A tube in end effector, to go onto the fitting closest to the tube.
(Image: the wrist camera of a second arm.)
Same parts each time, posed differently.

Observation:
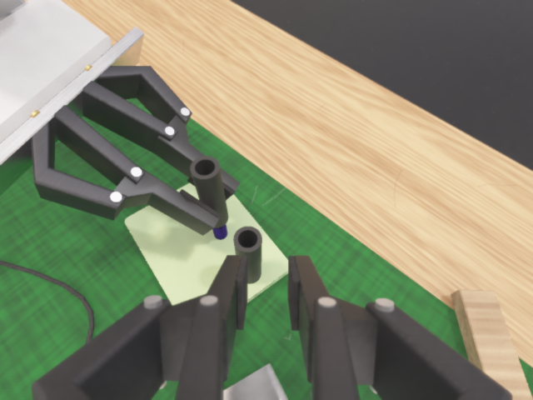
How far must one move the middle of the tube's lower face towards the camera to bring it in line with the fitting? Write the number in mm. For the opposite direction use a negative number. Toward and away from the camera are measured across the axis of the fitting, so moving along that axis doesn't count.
0
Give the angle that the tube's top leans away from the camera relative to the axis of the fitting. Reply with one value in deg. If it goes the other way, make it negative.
0
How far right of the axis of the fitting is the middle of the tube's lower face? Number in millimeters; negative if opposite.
0
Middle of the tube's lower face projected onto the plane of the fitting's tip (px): (218, 223)
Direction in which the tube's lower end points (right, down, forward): [0.00, 0.53, 0.85]
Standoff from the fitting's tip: 7 mm

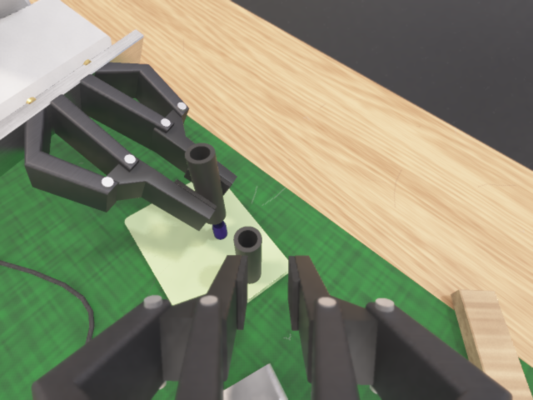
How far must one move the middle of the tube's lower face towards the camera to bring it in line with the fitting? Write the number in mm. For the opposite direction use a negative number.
-1
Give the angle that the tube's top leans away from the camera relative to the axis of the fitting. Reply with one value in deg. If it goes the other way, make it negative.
7
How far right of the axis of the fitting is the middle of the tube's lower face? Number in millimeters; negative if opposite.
-1
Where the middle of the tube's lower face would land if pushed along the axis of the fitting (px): (216, 226)
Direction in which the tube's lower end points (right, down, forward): [0.02, 0.62, 0.79]
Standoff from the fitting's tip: 14 mm
